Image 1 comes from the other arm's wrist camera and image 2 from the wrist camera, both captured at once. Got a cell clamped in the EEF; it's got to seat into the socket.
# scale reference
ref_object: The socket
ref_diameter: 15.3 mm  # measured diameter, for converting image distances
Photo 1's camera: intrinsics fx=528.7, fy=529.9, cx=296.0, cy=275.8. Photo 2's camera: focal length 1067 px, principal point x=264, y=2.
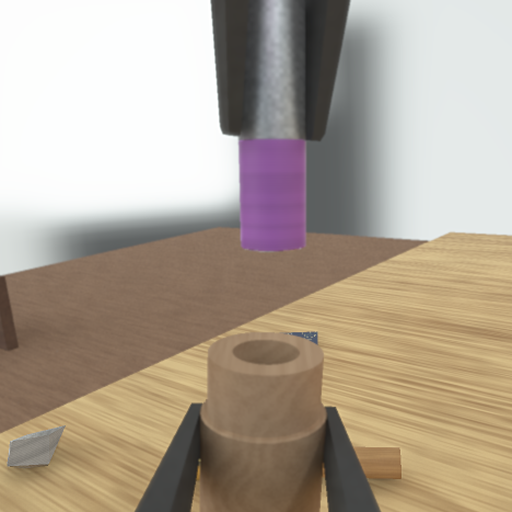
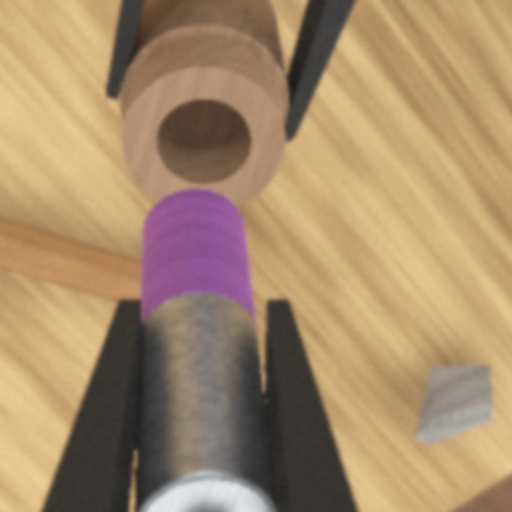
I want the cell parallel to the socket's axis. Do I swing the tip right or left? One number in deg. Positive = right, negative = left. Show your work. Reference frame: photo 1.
Tip at x=273, y=247
30 mm back along its center line: x=271, y=104
If it were straight, that would be at x=279, y=104
The difference has a component of 8.0 px left
At about 4.8 px/mm, that's 8.0 / 4.8 = 1.7 mm
Its tail end leans asin(1.7 / 30) = 3° that way, so its tip points right
So: -3
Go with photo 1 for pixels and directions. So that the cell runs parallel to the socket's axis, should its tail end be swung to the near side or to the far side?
near side
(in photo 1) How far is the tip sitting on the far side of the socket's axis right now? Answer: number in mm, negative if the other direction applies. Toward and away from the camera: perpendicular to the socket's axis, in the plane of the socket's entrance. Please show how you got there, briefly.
Photo 1: tip at x=273, y=247, socket at x=266, y=351
Photo 2: tip at x=193, y=230, socket at x=203, y=142
Let g be the gap along the axis, d the offset away from photo 1's camera, and s the offset to the right in photo 1
s ≈ 0.8 mm
In photo 1 it looks 22.8 mm out along the axis: 0.93 g + 0.37 d = 22.8
In photo 2 it looks 12.4 mm out along the axis: 0.46 g + 0.86 d - 0.22 s = 12.4
Solving: g = 23.8 mm, d = 1.9 mm
So: 1.9
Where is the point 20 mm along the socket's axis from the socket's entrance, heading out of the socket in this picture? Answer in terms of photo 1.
x=269, y=265
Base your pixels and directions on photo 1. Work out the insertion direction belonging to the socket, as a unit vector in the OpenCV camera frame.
[-0.05, 0.97, 0.23]
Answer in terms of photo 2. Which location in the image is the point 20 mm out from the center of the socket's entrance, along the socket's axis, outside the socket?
x=202, y=206
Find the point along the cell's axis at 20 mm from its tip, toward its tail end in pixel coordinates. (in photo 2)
x=197, y=325
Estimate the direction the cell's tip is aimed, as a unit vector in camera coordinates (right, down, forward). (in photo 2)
[-0.09, -0.38, 0.92]
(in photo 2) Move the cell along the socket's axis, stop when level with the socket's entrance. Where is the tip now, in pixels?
x=196, y=150
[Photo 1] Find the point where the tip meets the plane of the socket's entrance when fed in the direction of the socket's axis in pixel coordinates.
x=269, y=348
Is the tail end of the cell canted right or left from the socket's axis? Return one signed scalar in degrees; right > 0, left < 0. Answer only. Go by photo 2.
3
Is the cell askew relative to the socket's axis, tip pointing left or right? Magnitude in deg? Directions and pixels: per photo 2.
left, 3°
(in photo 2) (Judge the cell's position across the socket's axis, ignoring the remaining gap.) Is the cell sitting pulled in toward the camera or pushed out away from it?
Pushed out away from the camera, 1.6 mm.
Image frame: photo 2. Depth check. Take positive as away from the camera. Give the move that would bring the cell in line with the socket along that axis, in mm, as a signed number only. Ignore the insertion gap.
-1.6
